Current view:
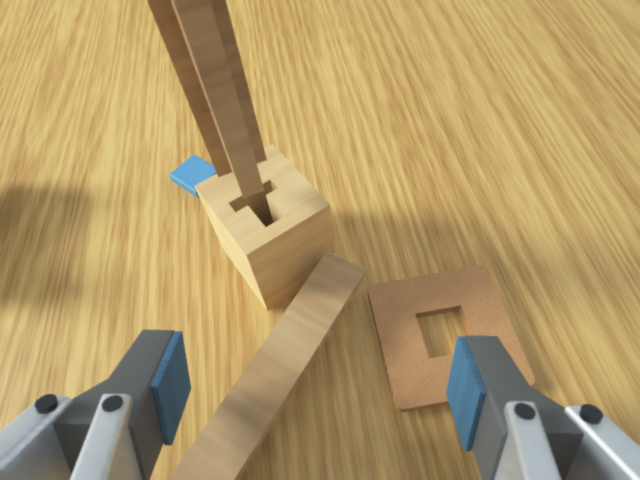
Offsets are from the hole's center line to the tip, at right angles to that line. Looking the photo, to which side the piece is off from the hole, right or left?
Left
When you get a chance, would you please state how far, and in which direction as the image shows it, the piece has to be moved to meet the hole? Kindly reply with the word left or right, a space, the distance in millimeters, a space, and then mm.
right 2.2 mm
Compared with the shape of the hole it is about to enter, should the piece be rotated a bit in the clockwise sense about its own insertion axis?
No
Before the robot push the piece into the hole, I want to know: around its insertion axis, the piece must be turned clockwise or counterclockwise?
Counterclockwise
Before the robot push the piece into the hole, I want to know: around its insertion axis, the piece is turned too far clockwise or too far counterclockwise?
Too far clockwise
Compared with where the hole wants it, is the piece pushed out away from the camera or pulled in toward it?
Pushed out
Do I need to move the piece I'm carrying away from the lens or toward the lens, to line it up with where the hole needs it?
I need to move it toward the lens.
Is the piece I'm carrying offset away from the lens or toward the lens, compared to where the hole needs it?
It's offset away from the lens.
